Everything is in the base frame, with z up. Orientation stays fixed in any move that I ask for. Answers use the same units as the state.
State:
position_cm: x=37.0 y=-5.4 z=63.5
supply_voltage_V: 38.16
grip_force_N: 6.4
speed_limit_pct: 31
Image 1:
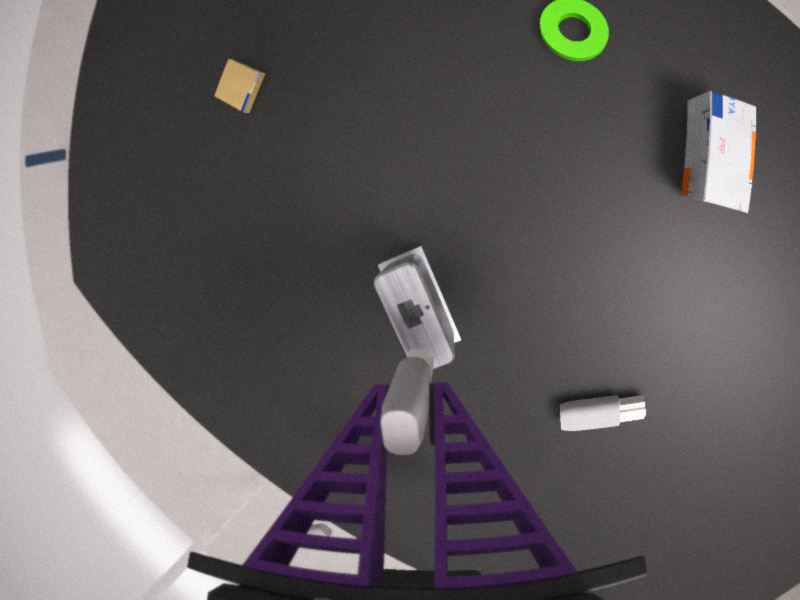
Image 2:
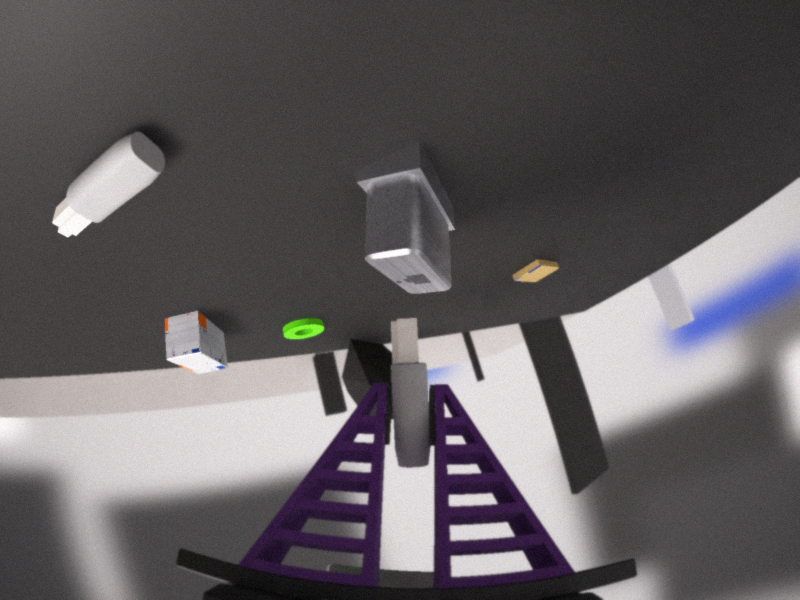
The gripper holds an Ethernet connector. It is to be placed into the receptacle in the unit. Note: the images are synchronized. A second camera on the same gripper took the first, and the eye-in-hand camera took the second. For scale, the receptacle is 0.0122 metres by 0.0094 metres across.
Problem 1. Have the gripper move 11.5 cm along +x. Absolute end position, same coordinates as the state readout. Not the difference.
x=48.5 y=-5.4 z=63.5
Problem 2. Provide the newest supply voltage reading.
38.16 V
